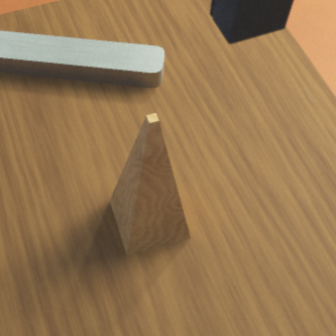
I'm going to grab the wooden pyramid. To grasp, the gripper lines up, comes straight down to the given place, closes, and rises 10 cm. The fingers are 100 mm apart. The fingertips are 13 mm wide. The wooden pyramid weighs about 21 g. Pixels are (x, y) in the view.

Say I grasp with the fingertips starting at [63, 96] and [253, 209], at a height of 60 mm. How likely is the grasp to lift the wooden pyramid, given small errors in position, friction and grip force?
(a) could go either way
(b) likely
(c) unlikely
b
